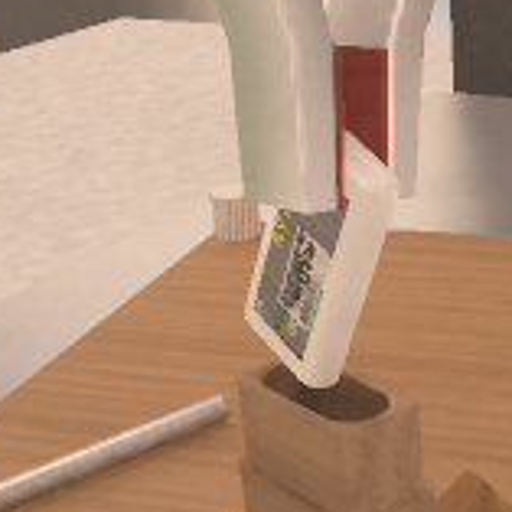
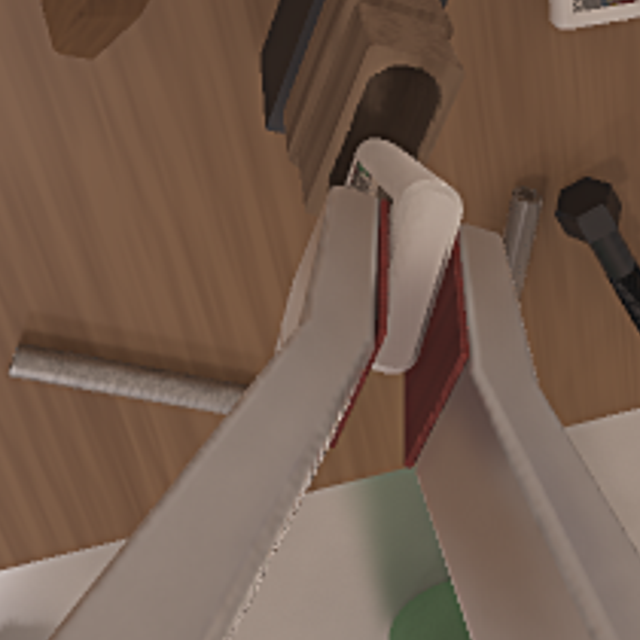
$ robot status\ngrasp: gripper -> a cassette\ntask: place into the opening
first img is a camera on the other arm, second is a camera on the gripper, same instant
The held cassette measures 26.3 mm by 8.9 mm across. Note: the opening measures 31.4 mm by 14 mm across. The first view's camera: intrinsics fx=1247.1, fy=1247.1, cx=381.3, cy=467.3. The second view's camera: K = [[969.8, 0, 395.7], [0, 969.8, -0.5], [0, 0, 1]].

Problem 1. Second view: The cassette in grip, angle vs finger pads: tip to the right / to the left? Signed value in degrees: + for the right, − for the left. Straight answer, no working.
-1
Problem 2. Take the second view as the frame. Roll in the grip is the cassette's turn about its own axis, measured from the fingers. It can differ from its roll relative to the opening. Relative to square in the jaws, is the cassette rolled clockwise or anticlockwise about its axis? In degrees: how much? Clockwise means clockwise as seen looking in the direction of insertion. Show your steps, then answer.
Across its tip, its midline runs from (341, 273) to (382, 145)
Square in the fingers, that would run from (341, 272) to (382, 145)
So it's rolled about 0°
So: 0°
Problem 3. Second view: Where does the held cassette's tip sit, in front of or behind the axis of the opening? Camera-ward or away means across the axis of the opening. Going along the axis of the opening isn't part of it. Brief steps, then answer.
The second view: tip at (362, 209), opening at (383, 142)
The first view: tip at (289, 349), opening at (324, 389)
Let g be the gap along the axis, d the offset away from the second view's camera, and s the offset to the right in the second view
s ≈ -6.8 mm
In the second view it looks 10.4 mm out along the axis: 0.53 g + 0.85 d + 0.03 s = 10.4
In the first view it looks 8.7 mm out along the axis: 0.89 g + 0.17 d - 0.42 s = 8.7
Solving: g = 4.7 mm, d = 9.5 mm
So: behind
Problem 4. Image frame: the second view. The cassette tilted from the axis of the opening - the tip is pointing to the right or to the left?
left
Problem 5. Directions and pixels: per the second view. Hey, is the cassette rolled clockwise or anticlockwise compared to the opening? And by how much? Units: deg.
1° clockwise
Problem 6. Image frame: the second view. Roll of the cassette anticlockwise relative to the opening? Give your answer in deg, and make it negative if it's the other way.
-1
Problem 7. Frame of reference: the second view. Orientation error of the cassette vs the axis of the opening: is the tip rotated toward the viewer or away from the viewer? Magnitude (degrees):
22° away
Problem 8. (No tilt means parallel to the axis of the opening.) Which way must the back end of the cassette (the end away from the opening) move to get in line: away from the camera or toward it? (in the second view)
Away from the camera
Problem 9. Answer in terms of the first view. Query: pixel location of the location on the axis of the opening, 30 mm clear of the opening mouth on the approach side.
(309, 245)
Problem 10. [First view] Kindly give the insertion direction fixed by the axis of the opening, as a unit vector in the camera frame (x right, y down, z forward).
[0.07, 0.86, 0.51]
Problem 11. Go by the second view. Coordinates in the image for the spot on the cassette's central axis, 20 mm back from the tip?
(379, 233)
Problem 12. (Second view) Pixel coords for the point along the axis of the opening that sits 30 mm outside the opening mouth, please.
(412, 242)
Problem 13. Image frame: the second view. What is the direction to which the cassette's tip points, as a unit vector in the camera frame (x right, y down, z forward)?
[-0.17, 0.01, 0.98]
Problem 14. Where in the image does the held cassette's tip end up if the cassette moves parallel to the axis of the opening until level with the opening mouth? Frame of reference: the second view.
(358, 194)
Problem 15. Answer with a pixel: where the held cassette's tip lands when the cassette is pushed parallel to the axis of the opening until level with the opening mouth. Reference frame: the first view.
(291, 370)
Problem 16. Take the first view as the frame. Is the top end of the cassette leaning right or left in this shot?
Right.
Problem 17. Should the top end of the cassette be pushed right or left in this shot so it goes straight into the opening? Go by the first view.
Left.
